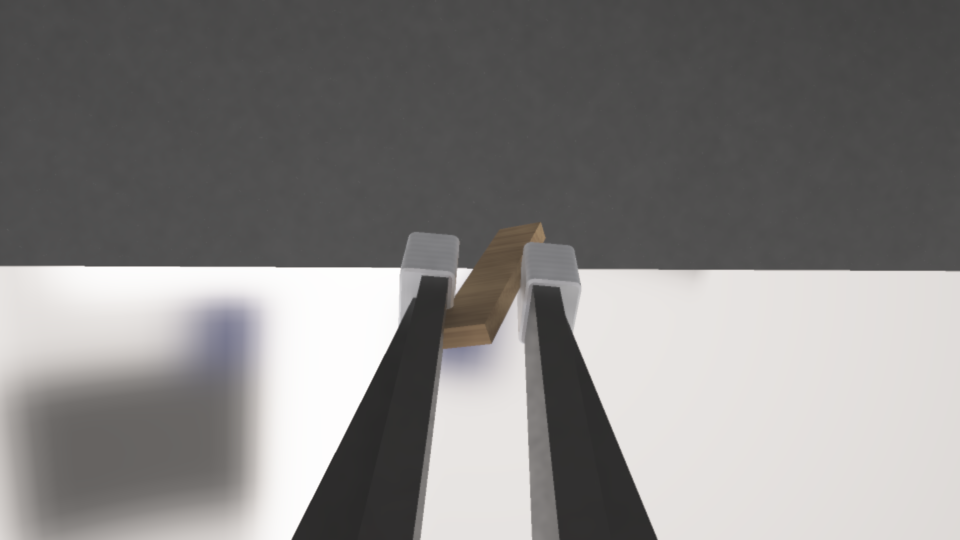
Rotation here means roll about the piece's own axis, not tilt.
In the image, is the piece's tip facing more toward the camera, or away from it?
away
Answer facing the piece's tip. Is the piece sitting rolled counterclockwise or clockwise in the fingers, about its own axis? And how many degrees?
clockwise, 23°
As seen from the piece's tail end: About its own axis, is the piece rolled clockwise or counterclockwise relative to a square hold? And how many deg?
counterclockwise, 23°
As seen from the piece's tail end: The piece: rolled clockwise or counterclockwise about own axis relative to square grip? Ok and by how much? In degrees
counterclockwise, 23°
